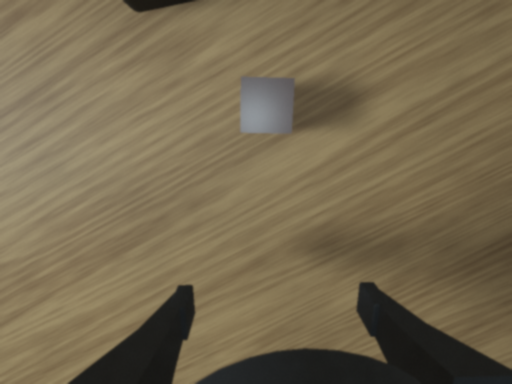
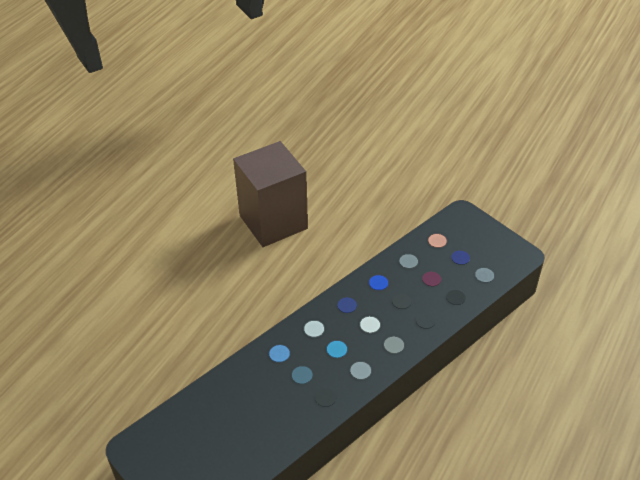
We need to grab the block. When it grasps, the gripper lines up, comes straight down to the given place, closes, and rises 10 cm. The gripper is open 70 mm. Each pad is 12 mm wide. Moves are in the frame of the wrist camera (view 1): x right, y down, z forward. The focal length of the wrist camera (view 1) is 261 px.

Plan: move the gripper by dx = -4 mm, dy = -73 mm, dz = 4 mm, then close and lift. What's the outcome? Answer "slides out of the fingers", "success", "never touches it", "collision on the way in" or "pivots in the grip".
success
